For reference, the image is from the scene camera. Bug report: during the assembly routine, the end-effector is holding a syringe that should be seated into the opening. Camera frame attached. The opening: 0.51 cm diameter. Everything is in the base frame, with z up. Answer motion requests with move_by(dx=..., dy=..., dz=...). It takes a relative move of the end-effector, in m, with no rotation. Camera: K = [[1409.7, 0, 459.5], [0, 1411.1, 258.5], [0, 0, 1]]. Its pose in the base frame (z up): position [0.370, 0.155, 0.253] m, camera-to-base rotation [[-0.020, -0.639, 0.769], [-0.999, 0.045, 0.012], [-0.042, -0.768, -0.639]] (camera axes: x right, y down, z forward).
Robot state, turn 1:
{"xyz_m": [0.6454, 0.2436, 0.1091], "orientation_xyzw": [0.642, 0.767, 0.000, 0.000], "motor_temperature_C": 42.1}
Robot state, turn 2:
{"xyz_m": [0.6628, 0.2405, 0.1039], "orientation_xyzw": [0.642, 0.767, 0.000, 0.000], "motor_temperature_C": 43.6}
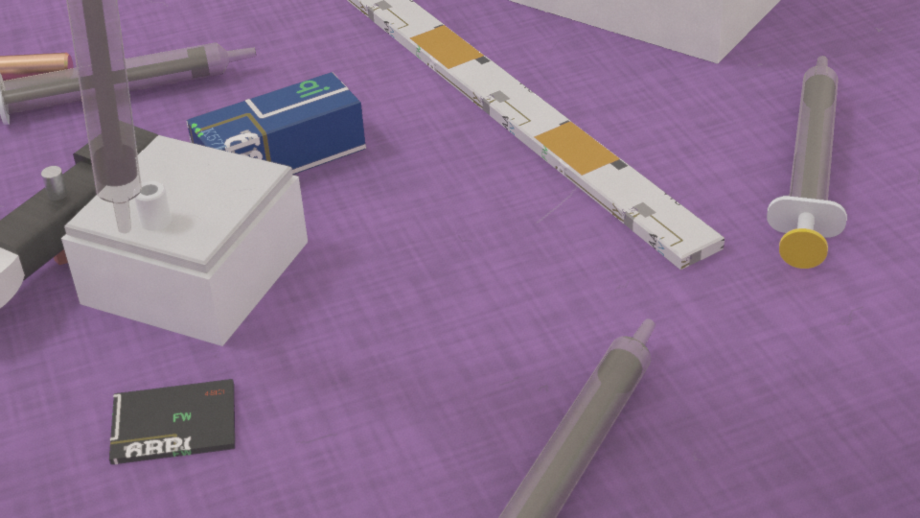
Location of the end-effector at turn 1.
[0.6454, 0.2436, 0.1091]
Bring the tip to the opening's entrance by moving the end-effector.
move_by(dx=0.0201, dy=-0.0029, dz=-0.0023)
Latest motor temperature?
43.6 C
